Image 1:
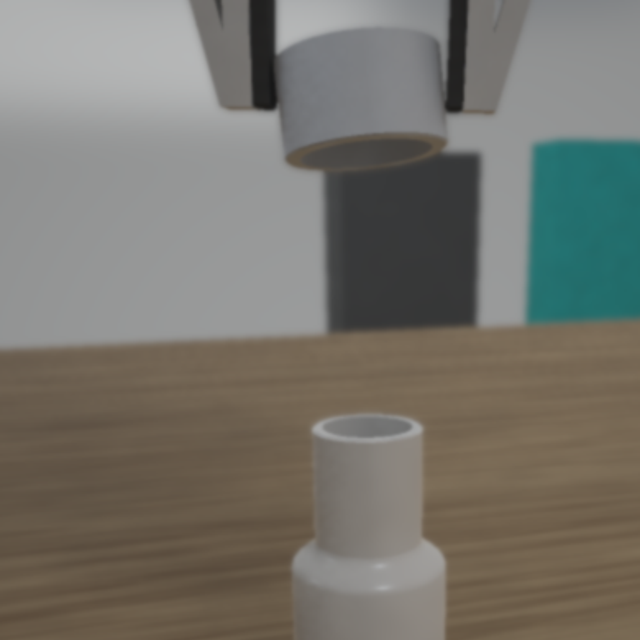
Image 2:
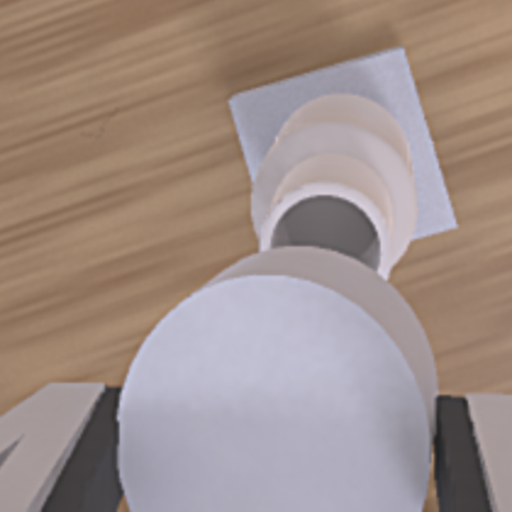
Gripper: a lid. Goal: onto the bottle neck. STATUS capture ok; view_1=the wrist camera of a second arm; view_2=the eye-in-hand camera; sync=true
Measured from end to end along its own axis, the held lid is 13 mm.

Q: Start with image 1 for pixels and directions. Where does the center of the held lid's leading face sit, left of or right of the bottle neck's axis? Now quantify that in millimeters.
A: right, 0.2 mm
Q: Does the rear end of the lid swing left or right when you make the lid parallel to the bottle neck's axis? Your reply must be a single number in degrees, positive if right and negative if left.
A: +5
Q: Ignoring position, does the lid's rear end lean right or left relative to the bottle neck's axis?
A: left
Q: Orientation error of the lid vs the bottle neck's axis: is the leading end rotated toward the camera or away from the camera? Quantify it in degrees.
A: toward, 7 deg
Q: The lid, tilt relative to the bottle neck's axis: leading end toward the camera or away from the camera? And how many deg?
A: toward, 7 deg
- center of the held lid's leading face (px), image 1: (366, 154)
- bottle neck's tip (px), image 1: (367, 426)
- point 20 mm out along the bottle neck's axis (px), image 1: (366, 295)
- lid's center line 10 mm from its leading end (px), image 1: (359, 81)
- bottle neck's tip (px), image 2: (325, 250)
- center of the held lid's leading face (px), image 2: (301, 386)
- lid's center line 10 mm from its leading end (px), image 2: (278, 426)
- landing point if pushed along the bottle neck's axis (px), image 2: (327, 249)
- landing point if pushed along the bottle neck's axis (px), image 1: (368, 426)
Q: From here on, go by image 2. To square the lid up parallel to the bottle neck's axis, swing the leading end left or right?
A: left
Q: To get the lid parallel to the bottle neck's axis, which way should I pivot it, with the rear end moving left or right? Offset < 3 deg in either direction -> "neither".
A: right
